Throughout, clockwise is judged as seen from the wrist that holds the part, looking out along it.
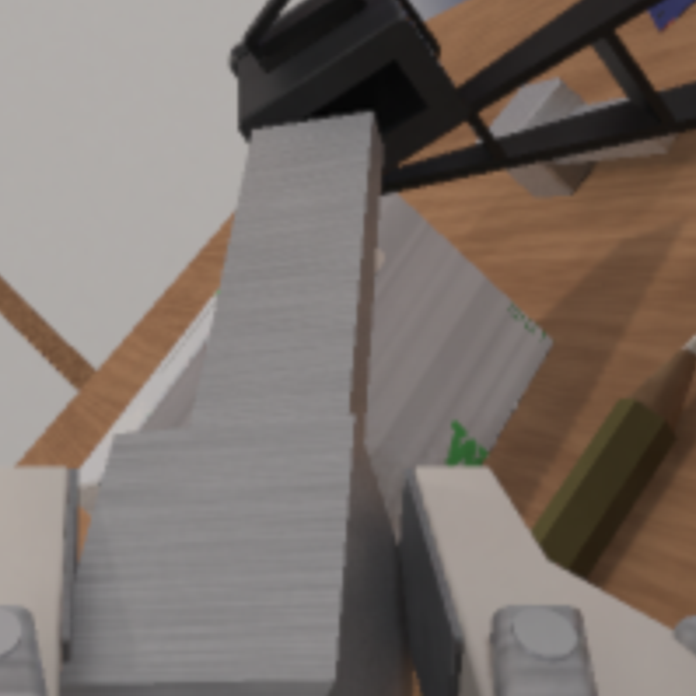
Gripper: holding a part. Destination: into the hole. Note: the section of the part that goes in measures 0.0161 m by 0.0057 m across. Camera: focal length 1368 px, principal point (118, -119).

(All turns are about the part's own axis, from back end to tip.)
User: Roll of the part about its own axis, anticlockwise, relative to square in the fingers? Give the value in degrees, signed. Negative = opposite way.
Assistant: 18
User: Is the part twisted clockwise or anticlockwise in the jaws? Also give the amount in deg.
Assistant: Anticlockwise, 18°
